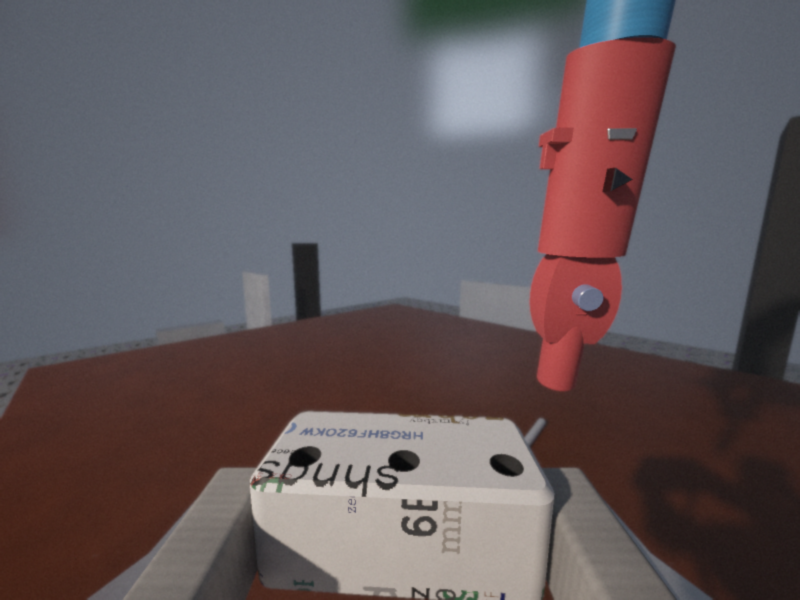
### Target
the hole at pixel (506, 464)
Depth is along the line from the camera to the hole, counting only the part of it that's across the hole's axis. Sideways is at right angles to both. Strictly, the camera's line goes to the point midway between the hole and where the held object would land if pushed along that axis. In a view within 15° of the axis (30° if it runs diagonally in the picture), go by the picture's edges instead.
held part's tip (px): (555, 381)
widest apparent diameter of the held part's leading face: 40 px
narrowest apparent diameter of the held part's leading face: 17 px
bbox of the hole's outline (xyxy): [489, 453, 523, 476]
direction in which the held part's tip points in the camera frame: [-0.01, 0.95, 0.31]
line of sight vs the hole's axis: 54°
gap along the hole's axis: 18.6 mm
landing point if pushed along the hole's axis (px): (545, 485)
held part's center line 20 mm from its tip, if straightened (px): (567, 253)
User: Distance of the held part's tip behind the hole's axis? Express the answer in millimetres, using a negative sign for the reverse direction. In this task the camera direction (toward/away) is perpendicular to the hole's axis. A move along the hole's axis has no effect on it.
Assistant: -2.3
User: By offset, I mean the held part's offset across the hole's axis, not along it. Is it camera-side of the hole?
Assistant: Yes.
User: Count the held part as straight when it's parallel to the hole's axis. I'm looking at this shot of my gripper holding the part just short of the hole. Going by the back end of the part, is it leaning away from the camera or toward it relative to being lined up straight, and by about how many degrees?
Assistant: Toward the camera, 7°
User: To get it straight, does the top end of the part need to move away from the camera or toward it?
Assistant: Away
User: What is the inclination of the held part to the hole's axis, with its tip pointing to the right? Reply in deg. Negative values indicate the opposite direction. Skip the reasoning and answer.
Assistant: -4
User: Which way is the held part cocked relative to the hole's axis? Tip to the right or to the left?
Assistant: left
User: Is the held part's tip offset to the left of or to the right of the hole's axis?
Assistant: right
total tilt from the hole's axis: 8°
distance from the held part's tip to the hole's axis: 6.9 mm
